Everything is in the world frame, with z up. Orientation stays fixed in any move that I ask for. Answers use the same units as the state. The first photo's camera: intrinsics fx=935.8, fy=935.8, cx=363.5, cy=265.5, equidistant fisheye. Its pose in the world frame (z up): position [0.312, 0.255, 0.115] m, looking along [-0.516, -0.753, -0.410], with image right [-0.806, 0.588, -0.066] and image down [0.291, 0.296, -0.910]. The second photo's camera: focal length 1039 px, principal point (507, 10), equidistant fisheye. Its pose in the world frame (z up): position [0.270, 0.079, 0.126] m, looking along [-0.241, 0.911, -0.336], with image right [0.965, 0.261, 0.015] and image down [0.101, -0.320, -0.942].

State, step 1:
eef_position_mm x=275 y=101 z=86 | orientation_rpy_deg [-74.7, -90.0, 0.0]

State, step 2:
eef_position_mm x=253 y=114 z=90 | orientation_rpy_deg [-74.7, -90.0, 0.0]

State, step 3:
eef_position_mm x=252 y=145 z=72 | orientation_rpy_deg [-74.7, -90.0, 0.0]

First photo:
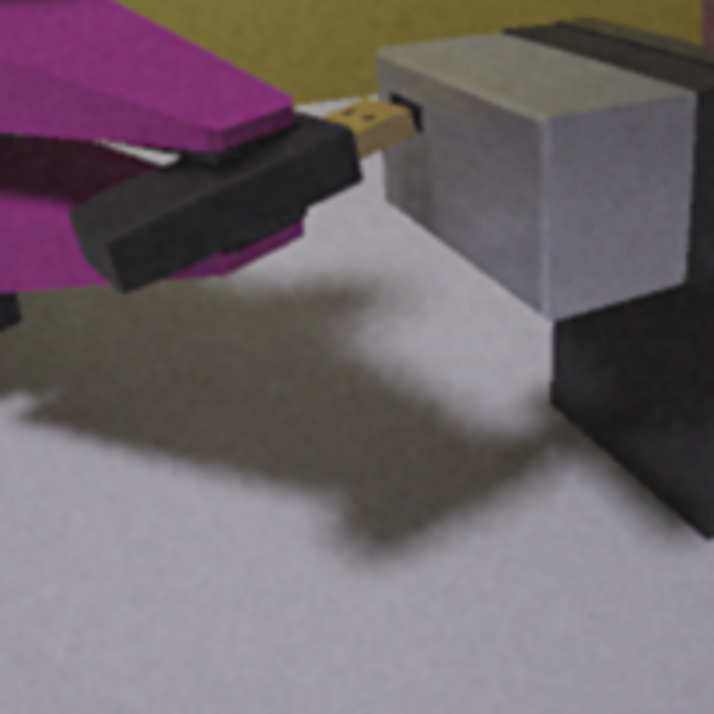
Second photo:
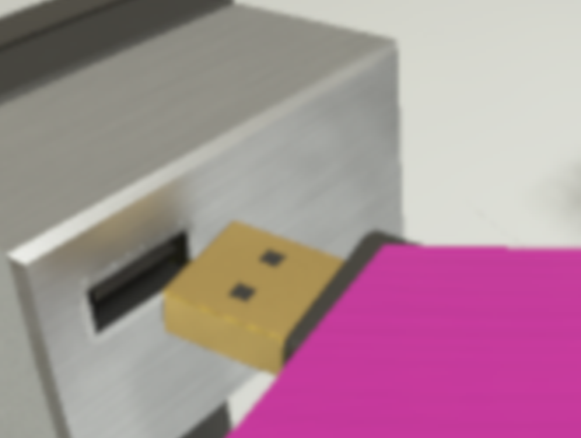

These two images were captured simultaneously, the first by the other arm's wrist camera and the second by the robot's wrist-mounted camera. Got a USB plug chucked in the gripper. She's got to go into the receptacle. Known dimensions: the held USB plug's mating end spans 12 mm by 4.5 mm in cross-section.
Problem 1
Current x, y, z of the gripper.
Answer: x=252 y=145 z=72
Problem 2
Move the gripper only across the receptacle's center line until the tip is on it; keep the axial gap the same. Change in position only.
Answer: x=-1 y=-3 z=-1
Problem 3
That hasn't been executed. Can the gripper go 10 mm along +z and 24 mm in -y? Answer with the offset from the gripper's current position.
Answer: x=0 y=-24 z=10
